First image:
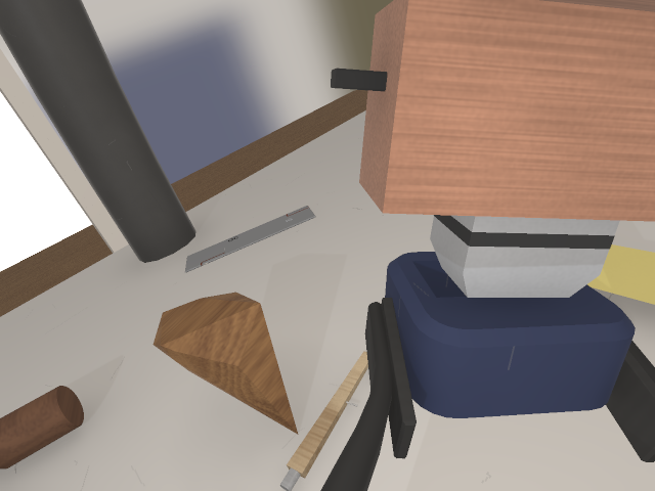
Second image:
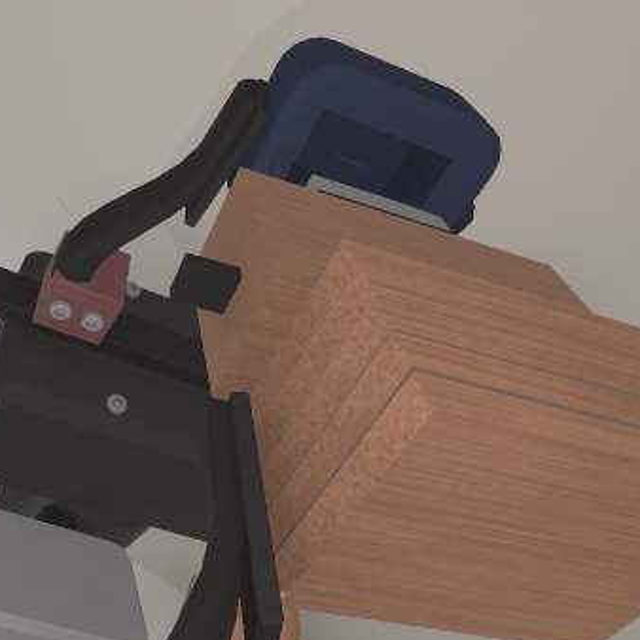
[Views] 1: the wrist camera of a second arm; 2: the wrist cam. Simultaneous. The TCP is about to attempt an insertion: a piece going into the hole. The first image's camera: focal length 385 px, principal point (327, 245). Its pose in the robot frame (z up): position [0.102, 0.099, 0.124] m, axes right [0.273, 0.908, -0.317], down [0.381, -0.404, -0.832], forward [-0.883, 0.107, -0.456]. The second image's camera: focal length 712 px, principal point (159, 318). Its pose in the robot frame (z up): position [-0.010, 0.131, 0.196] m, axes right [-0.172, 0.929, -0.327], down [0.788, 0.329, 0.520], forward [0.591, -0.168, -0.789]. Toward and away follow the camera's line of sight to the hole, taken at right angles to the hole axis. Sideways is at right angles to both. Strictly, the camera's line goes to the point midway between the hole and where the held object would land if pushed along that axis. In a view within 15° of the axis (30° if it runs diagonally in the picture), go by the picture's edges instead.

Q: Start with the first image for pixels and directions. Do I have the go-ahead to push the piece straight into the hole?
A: No. Swing the piece's tail end 2 degrees left and 2 degrees to the near side, pivoting on its tip. Shift the piece 4.0 mm left and 6.8 mm to the far side. Then push it straight in.
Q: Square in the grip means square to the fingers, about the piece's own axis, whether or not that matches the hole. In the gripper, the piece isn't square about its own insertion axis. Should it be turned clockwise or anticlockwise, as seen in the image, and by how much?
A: anticlockwise, 20°
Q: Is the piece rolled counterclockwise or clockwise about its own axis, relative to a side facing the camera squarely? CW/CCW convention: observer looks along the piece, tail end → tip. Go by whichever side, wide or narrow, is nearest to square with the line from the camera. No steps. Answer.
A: counterclockwise
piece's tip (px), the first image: (501, 281)
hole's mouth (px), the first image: (481, 275)
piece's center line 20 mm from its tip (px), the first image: (527, 182)
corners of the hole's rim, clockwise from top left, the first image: (412, 261), (517, 258), (561, 292), (436, 297)
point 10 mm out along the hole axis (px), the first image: (489, 233)
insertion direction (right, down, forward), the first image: [-0.01, 0.92, 0.39]
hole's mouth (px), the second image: (364, 175)
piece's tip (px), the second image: (345, 219)
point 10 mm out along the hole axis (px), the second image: (378, 202)
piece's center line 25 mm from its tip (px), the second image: (389, 300)
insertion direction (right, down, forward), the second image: [-0.01, -0.60, 0.80]
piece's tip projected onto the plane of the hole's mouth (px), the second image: (342, 212)
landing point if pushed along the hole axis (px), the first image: (498, 294)
